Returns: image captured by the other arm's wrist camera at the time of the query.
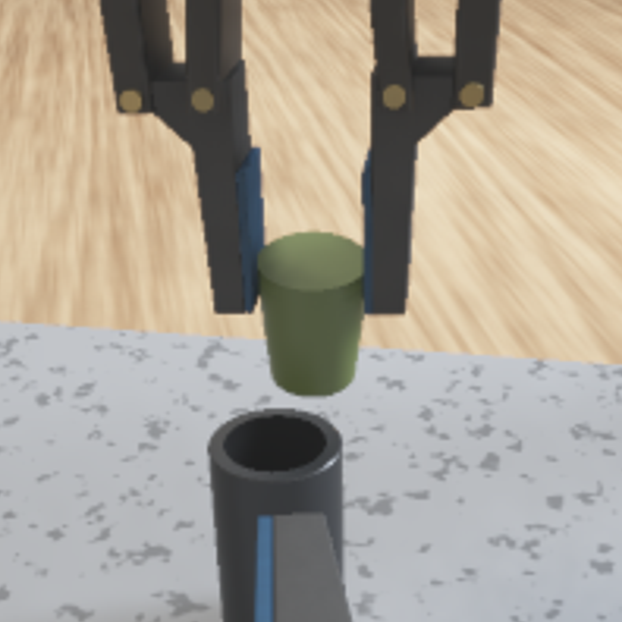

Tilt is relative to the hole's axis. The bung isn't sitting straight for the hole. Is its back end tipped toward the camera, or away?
Toward
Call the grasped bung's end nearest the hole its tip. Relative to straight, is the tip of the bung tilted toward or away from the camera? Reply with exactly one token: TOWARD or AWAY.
AWAY
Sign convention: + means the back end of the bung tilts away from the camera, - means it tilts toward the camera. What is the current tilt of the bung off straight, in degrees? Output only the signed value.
-8
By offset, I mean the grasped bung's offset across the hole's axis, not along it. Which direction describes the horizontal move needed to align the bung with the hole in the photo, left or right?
Left
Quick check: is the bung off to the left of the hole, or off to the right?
It's off to the right.
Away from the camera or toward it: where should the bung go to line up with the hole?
Toward it
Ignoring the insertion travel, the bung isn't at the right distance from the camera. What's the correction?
Bring it closer to the camera.
